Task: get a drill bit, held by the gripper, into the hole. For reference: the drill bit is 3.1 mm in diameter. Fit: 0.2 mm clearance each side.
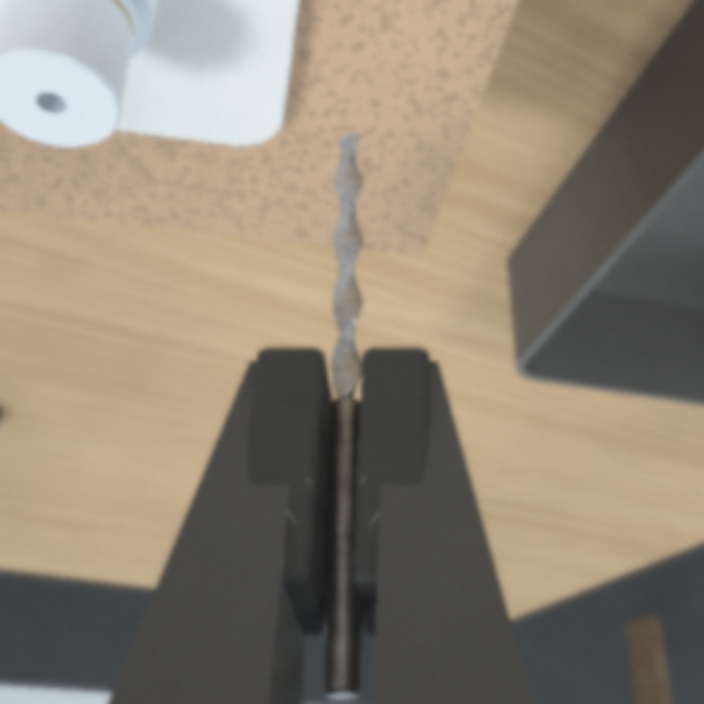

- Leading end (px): (349, 139)
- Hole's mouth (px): (51, 103)
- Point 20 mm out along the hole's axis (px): (21, 241)
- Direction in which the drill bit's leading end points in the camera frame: [-0.03, -0.87, 0.49]
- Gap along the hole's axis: 8.4 mm
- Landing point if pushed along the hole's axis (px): (350, 84)
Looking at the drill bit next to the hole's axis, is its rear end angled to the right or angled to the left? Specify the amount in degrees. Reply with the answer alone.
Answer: 0°
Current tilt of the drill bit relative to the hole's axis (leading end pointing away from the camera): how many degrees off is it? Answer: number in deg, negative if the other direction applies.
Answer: 0
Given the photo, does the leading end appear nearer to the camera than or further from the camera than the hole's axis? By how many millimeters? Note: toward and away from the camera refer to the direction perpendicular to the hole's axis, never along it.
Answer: Nearer, 11.7 mm
